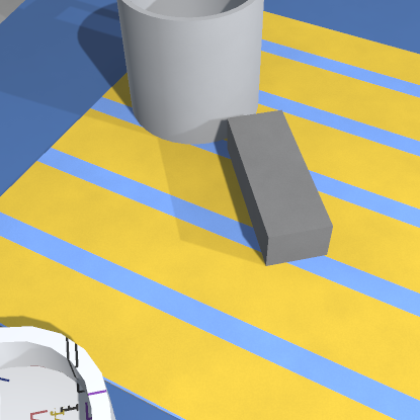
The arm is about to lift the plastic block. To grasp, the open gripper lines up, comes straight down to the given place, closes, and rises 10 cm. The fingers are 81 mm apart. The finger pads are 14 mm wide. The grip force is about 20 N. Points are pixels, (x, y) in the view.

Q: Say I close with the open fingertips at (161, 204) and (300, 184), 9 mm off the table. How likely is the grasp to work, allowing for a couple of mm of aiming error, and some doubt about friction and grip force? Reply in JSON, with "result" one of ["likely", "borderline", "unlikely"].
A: {"result": "borderline"}
